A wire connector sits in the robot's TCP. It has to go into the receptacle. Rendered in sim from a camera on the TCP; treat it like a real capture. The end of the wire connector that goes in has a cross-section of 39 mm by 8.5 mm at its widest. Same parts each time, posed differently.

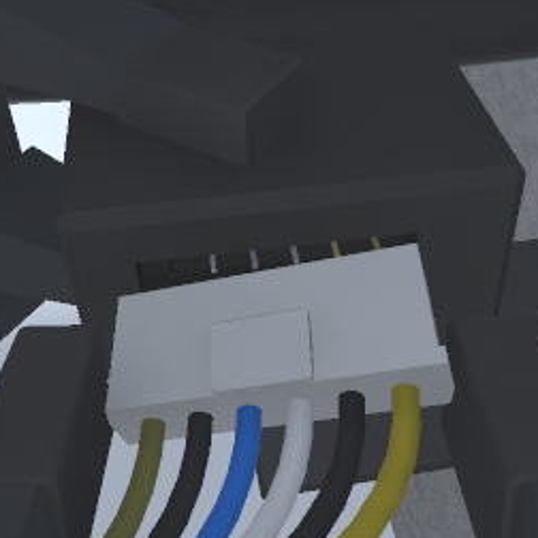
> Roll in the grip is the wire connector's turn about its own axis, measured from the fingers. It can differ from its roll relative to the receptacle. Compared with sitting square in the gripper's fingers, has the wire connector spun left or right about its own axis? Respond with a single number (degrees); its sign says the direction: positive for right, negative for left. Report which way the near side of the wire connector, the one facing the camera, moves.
-14
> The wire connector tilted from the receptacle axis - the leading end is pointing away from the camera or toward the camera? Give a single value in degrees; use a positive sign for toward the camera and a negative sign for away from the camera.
8
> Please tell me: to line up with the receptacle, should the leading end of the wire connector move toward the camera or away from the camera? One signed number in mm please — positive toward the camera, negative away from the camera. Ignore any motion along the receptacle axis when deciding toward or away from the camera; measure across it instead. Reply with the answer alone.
-5.9
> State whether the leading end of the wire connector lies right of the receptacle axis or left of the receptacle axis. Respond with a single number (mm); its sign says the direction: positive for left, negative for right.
1.5

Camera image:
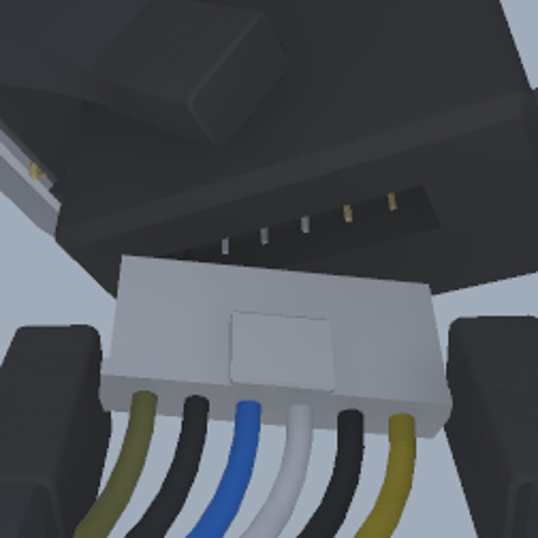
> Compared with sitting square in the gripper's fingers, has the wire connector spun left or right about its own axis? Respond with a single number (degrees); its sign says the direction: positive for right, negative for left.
11
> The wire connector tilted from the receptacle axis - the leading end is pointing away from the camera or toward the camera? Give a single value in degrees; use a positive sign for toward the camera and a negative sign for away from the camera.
0
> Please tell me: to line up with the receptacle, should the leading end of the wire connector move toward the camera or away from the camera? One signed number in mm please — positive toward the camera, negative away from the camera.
0.8
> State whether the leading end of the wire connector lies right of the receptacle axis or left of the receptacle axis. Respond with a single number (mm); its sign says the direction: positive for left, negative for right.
2.0

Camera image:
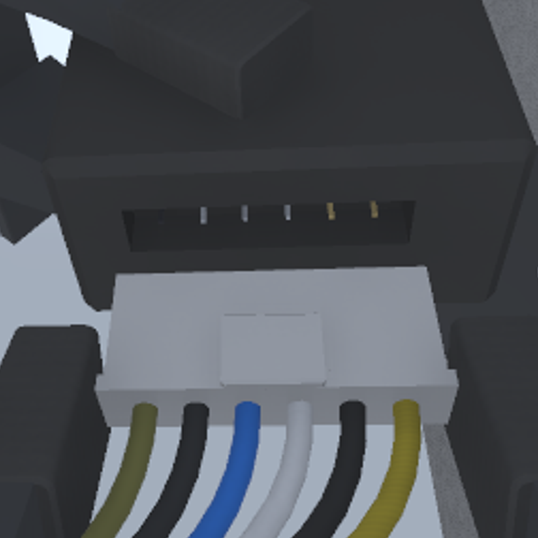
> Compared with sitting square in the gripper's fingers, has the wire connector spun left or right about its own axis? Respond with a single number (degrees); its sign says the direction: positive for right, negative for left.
0
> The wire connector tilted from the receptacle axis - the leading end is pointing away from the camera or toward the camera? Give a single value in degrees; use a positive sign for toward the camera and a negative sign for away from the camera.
0
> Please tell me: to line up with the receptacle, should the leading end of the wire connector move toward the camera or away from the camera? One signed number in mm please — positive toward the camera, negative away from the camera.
0.0
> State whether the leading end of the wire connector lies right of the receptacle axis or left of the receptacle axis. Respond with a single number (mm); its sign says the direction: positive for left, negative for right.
0.0

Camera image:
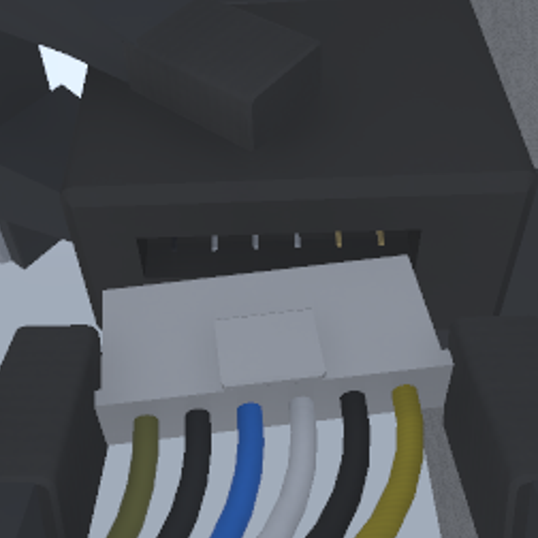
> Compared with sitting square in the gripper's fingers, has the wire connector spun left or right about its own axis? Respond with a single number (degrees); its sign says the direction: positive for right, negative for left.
0
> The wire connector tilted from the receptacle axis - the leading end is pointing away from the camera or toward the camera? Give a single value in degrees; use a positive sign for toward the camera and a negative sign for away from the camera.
-1
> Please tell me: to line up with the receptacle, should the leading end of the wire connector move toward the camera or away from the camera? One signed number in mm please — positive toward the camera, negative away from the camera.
-4.9
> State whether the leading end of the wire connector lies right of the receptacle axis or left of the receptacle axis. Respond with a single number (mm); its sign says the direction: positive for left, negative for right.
3.1

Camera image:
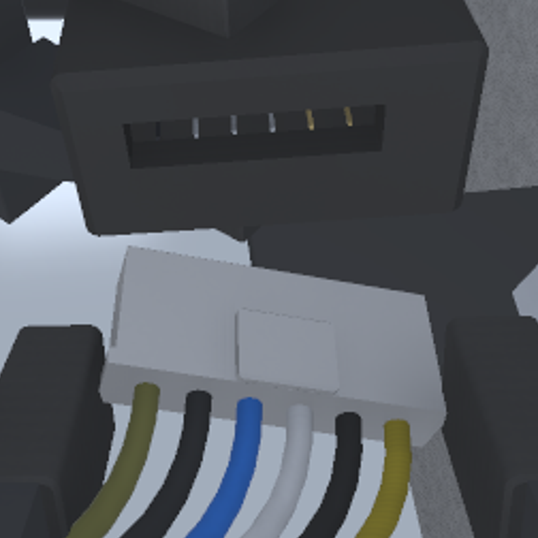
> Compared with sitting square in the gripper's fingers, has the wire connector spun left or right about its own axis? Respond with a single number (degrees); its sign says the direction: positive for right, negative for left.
18
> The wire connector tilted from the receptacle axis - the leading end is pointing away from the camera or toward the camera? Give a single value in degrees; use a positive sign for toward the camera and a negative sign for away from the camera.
4
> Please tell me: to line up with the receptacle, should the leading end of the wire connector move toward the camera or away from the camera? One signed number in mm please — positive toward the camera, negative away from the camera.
2.4
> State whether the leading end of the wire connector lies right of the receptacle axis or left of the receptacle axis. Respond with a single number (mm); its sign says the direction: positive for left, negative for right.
0.0
